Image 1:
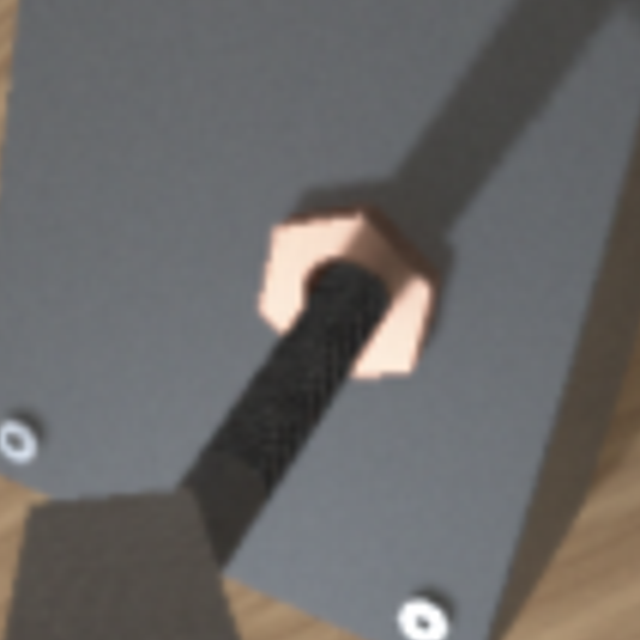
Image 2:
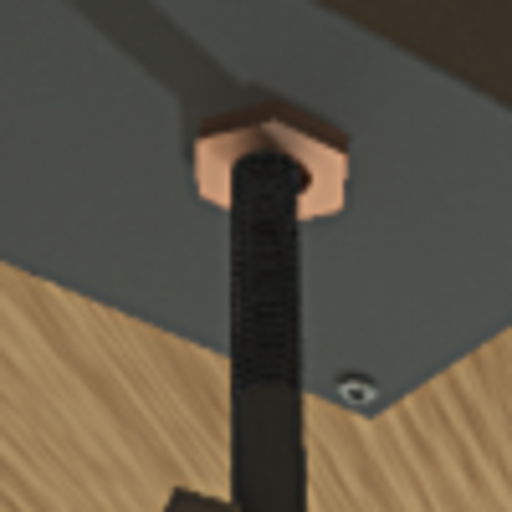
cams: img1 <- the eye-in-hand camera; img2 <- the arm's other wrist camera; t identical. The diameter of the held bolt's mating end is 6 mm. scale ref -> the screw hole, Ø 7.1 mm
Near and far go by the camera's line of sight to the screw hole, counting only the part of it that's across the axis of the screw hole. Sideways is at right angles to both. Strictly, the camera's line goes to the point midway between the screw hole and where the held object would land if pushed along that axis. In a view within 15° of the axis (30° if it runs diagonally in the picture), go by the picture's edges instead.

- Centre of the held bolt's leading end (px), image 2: (264, 168)
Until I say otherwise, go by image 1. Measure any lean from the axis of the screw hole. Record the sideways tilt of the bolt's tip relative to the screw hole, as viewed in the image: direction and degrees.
Left, 4.6°
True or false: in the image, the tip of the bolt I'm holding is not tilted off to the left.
False
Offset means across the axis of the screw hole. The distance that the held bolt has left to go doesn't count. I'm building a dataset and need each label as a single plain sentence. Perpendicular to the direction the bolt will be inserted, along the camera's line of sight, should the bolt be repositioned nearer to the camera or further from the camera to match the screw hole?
It should be repositioned further from the camera.
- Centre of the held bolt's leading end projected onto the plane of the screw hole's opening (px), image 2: (265, 164)
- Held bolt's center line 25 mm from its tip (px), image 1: (216, 503)
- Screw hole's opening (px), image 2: (270, 175)
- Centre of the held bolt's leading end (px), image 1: (356, 294)
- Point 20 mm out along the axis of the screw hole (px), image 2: (242, 369)
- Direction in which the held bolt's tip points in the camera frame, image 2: [-0.01, -0.90, 0.43]
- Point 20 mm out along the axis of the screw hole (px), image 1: (230, 430)
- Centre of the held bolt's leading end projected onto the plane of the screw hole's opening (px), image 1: (359, 291)
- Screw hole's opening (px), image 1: (343, 299)
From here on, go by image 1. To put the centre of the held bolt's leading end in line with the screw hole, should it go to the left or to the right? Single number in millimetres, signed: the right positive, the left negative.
-0.5
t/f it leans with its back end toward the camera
false
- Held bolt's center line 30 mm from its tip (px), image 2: (268, 483)
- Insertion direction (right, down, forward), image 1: [0.55, -0.46, 0.70]
